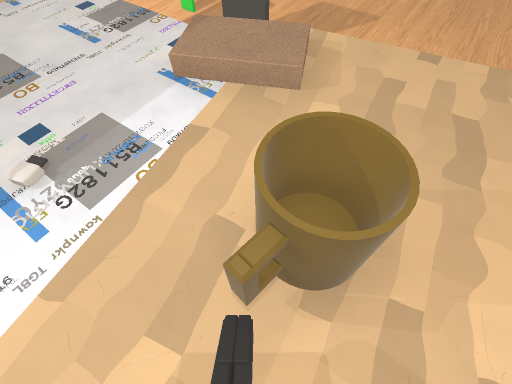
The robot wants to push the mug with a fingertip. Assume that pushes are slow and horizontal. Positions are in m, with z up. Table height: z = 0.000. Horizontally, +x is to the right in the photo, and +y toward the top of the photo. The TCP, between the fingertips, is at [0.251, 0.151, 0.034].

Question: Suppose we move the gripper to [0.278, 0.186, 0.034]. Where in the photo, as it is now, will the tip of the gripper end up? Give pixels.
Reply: [291, 255]

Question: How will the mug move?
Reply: It slides along with almost no turn.

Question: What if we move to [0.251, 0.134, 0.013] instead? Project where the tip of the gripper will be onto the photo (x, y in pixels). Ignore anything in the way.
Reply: [240, 372]

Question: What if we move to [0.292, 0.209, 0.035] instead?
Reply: [313, 216]

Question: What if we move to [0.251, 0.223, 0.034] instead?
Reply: [242, 196]

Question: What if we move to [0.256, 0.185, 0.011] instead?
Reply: [252, 271]
